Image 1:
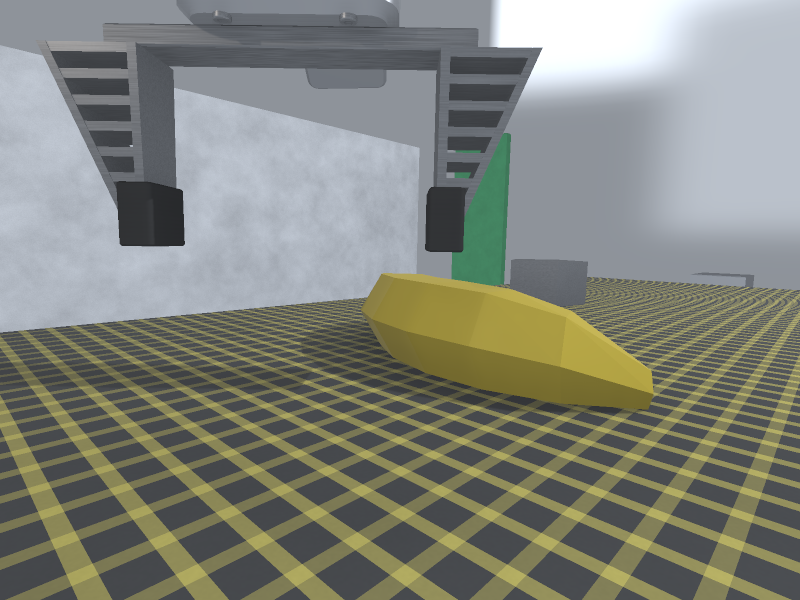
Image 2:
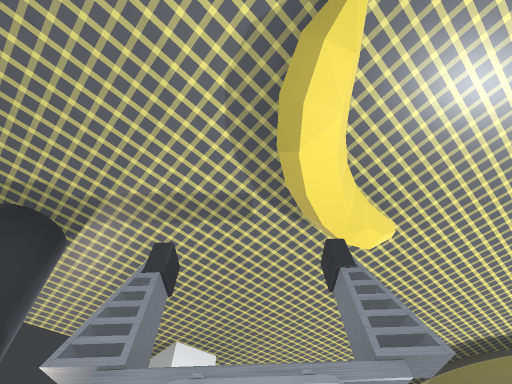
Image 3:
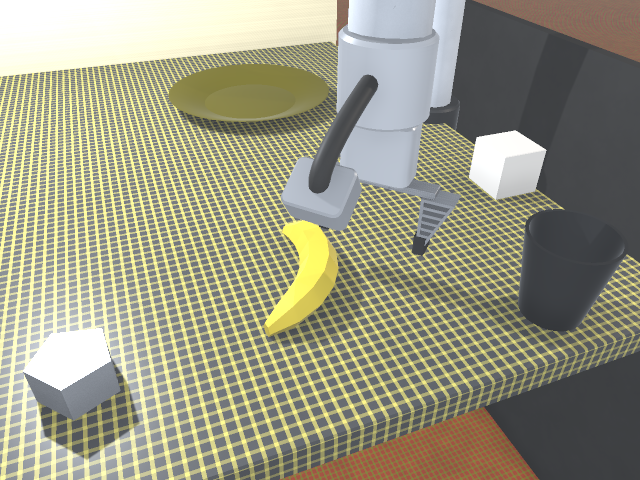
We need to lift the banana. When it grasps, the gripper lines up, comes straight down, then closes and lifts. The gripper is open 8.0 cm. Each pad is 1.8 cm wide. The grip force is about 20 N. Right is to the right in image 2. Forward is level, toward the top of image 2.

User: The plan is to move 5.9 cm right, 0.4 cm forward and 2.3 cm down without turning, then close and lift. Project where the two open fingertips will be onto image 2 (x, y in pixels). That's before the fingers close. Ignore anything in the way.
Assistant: (280, 220) and (406, 217)

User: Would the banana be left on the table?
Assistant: Yes

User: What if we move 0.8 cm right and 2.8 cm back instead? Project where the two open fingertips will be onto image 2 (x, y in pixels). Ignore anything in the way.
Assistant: (199, 286) and (329, 283)

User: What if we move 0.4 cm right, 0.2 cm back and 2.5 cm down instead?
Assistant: (193, 227) and (318, 225)

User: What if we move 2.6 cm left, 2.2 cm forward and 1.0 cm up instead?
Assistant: (107, 240) and (280, 237)

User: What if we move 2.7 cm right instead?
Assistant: (226, 254) and (369, 250)
